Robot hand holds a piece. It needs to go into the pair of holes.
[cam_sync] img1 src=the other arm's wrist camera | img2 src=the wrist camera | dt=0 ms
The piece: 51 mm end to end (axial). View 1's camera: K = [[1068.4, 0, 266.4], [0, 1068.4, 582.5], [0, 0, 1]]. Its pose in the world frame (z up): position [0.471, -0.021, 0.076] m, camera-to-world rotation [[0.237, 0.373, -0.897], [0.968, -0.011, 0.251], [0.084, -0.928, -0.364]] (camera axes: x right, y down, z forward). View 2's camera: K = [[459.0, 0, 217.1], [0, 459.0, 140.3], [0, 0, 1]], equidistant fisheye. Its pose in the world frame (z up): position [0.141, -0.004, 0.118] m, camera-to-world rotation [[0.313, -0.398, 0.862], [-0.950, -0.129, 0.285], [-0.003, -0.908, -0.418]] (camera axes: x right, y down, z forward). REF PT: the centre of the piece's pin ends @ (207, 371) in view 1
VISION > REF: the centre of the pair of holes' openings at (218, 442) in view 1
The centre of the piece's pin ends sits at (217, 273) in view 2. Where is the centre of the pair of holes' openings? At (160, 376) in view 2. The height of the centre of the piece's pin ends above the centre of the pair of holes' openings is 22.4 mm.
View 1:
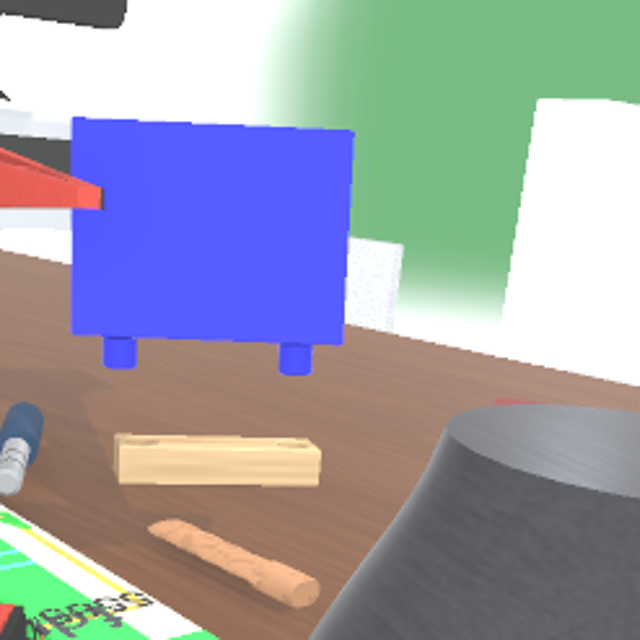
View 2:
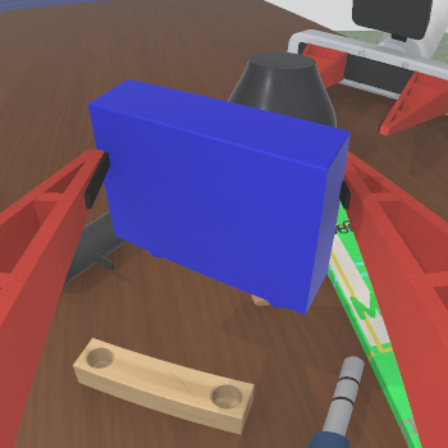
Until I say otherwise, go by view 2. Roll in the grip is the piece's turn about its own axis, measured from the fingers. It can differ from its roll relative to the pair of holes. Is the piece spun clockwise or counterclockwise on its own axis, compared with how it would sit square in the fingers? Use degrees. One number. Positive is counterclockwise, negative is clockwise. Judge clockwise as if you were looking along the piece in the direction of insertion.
-30
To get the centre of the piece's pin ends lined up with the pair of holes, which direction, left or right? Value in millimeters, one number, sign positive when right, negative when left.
-17.9
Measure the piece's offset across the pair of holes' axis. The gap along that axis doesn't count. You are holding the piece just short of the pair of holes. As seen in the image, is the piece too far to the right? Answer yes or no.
Yes
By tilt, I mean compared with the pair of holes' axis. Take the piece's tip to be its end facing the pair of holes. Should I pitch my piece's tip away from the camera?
No.
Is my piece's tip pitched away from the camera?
Yes.
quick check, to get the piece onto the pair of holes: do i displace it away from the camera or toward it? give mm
toward the camera, 18.7 mm
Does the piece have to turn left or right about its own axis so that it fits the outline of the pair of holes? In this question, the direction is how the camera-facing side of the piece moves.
Right
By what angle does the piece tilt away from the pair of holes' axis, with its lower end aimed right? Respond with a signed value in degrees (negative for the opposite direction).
2
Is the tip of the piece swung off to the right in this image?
Yes.
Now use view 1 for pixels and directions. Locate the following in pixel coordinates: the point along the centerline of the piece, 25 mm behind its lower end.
(210, 255)
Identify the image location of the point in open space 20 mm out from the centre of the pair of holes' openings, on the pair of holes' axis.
(223, 363)
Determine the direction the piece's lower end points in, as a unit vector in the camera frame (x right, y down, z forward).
[-0.04, 0.97, 0.25]
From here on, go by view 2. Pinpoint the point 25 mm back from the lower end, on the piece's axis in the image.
(213, 206)
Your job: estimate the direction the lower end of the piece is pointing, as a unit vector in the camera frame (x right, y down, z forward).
[0.03, 0.85, 0.53]
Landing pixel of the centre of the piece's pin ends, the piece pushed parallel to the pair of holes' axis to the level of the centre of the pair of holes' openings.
(217, 326)
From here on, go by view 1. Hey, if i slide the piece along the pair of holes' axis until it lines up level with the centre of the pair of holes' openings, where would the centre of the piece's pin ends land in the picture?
(201, 468)
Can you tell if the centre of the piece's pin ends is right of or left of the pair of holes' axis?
Left
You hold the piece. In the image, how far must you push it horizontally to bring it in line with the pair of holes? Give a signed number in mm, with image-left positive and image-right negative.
-3.6 mm
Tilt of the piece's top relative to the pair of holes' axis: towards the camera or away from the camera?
Away
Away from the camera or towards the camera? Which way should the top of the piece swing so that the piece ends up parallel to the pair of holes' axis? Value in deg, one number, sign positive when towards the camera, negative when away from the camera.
7
